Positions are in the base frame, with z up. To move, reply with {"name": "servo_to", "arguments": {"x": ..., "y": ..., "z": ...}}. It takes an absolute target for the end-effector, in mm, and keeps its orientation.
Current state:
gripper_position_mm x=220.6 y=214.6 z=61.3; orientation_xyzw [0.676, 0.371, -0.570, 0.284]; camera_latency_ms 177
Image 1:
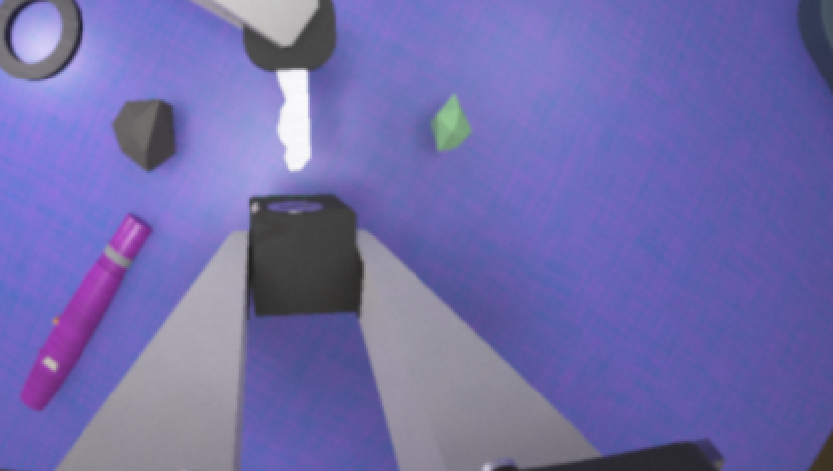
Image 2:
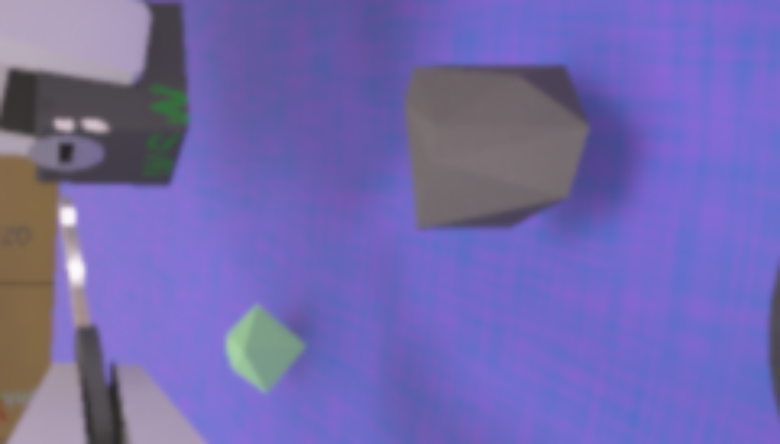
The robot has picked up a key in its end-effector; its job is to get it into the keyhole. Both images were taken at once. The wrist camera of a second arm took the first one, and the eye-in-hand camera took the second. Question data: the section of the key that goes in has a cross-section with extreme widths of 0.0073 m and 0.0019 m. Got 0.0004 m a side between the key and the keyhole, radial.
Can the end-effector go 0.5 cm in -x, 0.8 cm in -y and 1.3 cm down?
{"name": "servo_to", "arguments": {"x": 215.6, "y": 206.6, "z": 48.3}}
